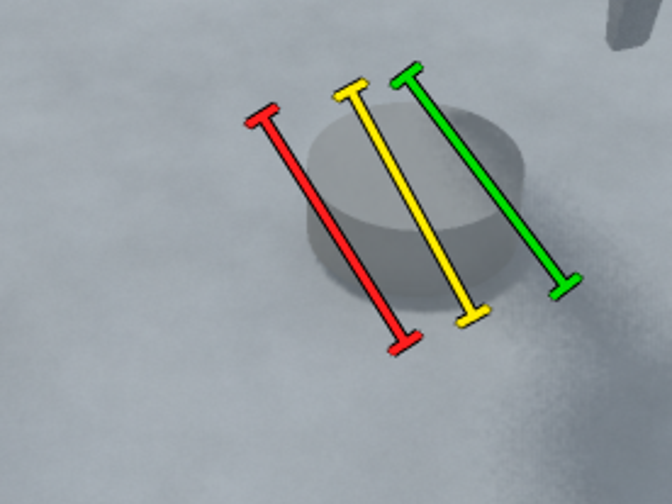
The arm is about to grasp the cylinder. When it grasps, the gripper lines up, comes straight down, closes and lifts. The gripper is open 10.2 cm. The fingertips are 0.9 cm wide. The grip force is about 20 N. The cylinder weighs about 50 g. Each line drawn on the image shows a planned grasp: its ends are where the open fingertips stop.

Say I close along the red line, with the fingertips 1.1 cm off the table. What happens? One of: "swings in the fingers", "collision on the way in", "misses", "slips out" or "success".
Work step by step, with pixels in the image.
Open fingertips: (262, 115) and (405, 343)
Way in: clear.
The fingers overlap it by 1.0 cm from their tips.
They meet a corner or a slope.
That's too steep for friction to hold.
Answer: slips out
